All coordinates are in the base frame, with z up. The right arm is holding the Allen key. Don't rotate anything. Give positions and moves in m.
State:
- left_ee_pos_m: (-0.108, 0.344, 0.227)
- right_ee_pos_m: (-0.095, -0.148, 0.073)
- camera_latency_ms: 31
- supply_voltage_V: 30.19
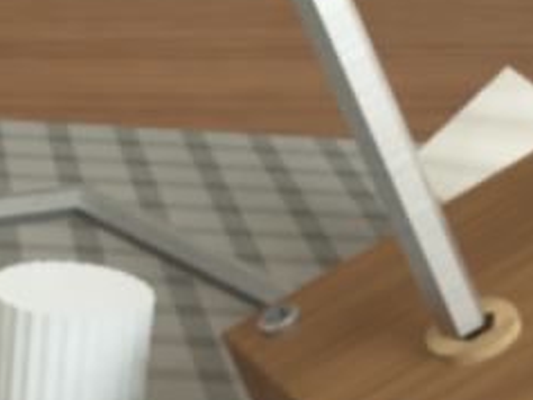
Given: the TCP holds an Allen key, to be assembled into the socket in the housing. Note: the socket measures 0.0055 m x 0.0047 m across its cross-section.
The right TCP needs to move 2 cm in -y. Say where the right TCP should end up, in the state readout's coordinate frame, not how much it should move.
(-0.095, -0.168, 0.073)
